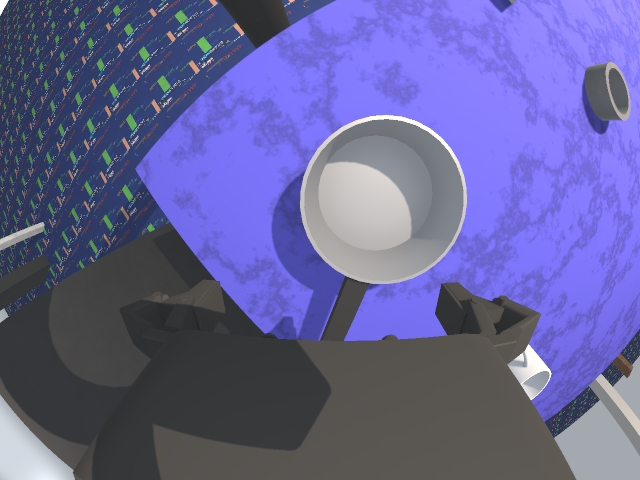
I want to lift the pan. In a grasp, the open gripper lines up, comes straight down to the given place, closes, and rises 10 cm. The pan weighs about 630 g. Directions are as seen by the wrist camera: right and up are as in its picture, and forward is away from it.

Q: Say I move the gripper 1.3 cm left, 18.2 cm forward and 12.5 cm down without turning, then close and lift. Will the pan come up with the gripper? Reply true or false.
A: false
